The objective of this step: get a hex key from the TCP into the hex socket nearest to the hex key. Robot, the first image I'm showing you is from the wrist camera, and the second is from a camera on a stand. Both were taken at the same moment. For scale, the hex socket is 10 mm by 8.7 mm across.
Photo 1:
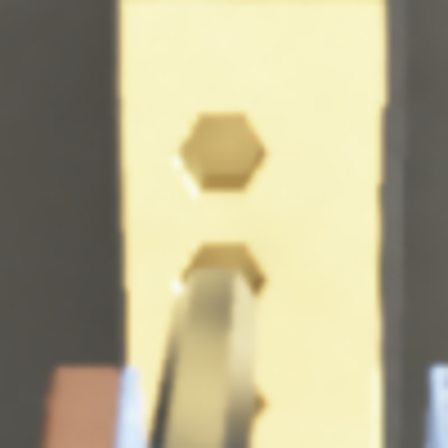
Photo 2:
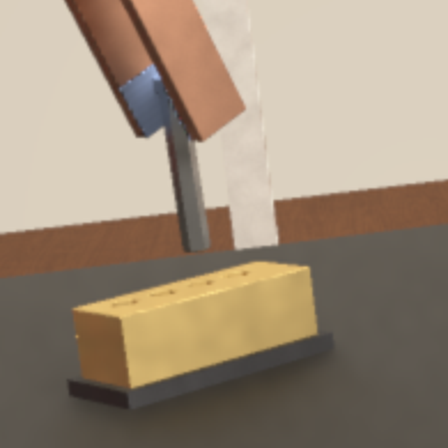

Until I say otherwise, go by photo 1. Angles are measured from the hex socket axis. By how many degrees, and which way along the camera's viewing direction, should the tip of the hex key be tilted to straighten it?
1.8° away from the camera
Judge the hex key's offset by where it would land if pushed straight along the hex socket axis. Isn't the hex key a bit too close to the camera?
Yes
